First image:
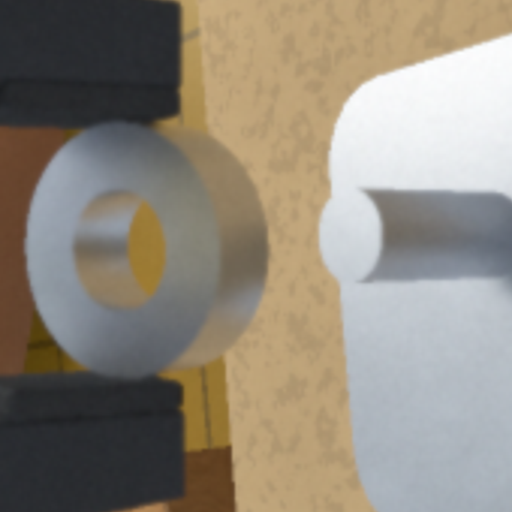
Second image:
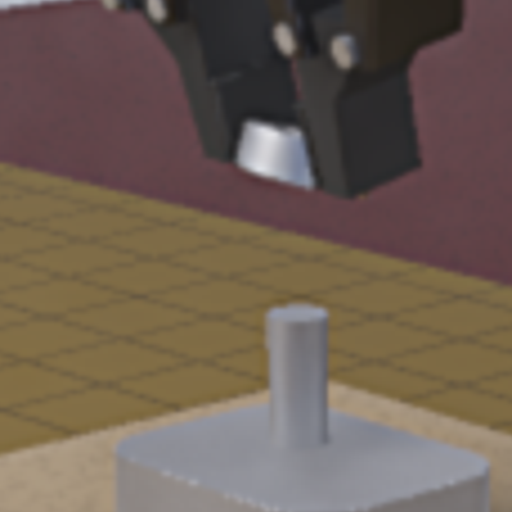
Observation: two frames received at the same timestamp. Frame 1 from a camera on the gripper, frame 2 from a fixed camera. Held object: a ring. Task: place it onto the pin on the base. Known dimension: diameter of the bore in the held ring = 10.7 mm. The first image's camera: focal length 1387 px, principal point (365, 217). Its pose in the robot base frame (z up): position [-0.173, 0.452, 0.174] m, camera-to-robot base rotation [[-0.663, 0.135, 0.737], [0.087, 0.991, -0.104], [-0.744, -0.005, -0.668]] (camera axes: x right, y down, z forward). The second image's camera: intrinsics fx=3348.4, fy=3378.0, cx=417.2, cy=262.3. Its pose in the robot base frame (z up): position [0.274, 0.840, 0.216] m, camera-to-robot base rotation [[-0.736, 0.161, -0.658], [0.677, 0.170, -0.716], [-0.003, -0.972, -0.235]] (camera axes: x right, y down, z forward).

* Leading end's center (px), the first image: (171, 247)
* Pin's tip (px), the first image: (349, 235)
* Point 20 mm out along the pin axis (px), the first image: (186, 236)
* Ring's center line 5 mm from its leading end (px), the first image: (134, 249)
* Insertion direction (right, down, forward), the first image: [0.74, 0.01, 0.67]
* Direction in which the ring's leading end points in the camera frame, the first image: [0.53, -0.02, 0.85]
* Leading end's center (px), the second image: (302, 180)
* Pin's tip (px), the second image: (297, 313)
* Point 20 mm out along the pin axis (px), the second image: (296, 192)
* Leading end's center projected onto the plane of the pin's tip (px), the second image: (304, 314)
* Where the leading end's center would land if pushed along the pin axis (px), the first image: (353, 245)

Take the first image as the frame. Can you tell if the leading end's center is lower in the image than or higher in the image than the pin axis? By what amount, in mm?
Lower, 1.0 mm

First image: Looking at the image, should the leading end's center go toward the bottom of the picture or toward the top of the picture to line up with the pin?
Up

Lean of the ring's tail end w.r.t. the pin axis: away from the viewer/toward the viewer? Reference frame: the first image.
Toward

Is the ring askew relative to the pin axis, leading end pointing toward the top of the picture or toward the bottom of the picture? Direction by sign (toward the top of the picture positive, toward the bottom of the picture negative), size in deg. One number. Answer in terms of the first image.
2

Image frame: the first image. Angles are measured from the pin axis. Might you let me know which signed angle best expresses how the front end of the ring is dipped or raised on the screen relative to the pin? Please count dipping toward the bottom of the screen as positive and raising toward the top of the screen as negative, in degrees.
-2°

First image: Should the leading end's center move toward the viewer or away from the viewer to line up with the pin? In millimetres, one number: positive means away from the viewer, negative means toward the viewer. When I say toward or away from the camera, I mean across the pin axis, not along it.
0.6
